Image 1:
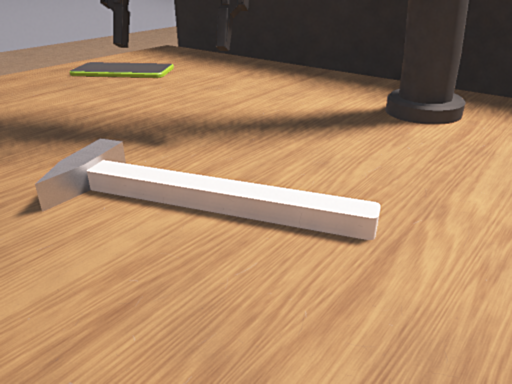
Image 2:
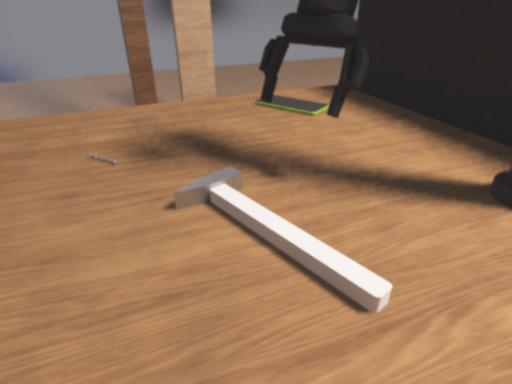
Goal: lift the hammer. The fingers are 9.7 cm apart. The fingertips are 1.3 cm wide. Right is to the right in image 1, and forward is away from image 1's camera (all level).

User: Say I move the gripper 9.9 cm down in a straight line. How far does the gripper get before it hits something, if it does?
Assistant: About 8.9 cm
